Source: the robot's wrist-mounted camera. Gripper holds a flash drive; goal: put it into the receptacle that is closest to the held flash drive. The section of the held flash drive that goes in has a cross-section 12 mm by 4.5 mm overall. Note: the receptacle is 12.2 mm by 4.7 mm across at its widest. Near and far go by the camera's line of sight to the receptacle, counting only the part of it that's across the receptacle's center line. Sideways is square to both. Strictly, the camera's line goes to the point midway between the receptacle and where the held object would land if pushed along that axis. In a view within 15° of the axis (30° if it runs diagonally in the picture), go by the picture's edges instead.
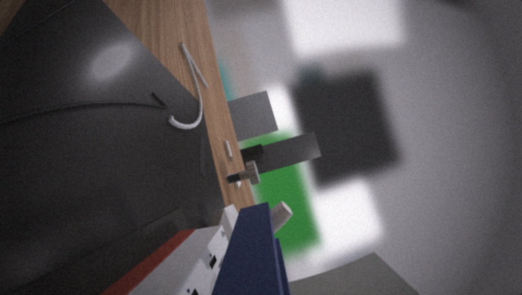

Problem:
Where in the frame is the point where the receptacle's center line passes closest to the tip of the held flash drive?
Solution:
[224, 260]
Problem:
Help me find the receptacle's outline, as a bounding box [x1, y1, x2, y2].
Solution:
[209, 254, 217, 270]
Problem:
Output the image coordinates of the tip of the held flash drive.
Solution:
[222, 263]
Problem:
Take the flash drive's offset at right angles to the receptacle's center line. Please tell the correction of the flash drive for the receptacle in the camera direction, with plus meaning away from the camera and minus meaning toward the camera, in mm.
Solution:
+2.8 mm
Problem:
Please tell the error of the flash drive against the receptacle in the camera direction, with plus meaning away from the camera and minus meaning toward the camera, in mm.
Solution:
-2.8 mm
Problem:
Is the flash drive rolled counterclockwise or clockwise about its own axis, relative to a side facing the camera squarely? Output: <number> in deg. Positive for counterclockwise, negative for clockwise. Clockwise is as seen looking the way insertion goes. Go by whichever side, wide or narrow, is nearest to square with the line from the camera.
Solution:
18
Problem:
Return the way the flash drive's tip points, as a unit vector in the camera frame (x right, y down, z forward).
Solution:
[-0.69, 0.72, 0.01]
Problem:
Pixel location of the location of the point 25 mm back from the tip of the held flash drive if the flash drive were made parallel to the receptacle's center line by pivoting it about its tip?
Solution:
[263, 257]
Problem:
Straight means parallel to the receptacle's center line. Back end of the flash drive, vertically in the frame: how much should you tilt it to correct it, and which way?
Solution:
26°, down
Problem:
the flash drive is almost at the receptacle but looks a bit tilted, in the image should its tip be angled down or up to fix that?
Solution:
its tip should be angled up.
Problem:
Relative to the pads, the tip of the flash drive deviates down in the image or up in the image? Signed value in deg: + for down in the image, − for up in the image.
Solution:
30
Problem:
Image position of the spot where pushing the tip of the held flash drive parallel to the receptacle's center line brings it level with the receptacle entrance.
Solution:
[211, 265]
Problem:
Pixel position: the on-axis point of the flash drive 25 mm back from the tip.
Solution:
[251, 240]
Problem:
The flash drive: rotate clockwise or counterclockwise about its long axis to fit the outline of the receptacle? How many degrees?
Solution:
3 deg clockwise
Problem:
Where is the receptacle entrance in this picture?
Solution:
[213, 261]
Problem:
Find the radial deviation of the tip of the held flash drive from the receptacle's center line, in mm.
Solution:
3.5
